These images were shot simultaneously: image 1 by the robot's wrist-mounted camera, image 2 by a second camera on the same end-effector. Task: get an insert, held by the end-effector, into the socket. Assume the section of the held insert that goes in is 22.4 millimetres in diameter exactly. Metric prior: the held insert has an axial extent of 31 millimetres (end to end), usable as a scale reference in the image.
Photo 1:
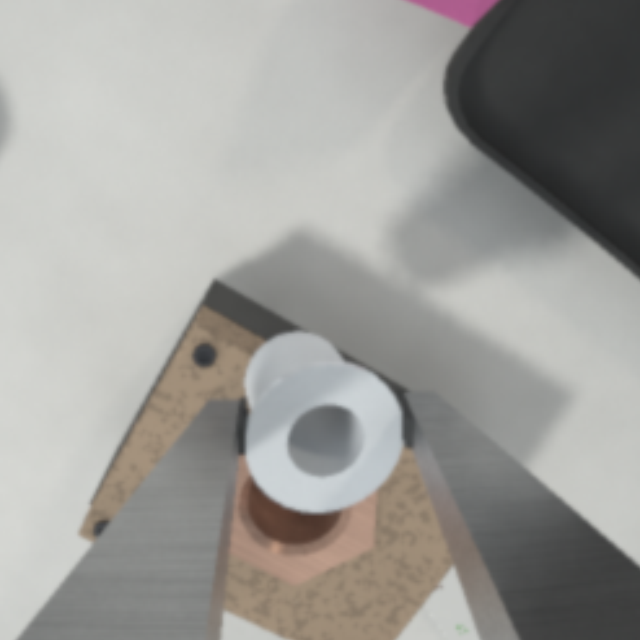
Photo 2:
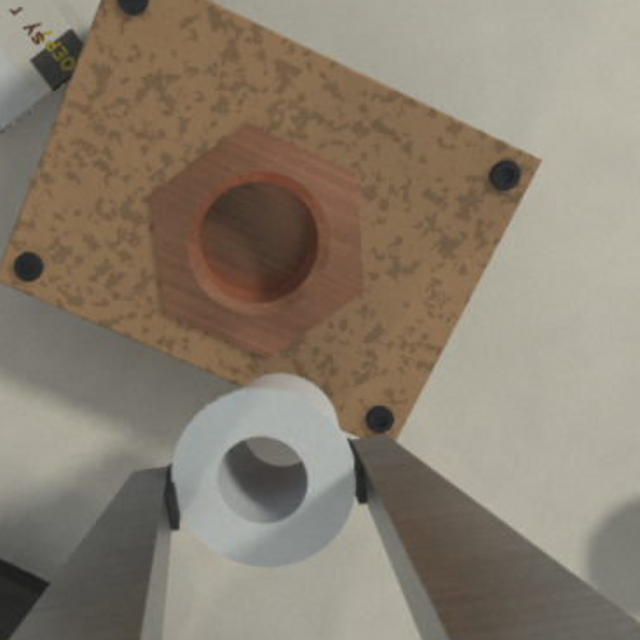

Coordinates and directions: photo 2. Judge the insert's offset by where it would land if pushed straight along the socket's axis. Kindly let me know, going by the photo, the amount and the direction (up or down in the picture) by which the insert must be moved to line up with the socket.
Up, 35 mm
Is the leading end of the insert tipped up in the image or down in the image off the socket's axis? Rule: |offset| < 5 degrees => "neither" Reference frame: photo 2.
neither
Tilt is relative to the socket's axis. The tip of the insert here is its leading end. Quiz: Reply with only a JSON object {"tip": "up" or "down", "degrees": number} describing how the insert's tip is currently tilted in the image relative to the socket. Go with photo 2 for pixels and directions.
{"tip": "down", "degrees": 2}
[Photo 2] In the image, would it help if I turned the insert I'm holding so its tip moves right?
No
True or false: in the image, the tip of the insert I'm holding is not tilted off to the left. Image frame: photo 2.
True
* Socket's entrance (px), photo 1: (295, 506)
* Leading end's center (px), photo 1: (295, 380)
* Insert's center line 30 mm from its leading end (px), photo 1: (324, 438)
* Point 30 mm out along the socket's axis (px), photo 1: (298, 569)
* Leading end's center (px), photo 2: (280, 429)
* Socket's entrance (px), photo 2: (258, 244)
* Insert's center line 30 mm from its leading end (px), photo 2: (263, 477)
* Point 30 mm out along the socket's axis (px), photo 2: (267, 265)
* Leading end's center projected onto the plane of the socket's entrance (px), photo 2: (277, 416)
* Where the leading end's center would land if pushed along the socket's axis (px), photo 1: (294, 369)
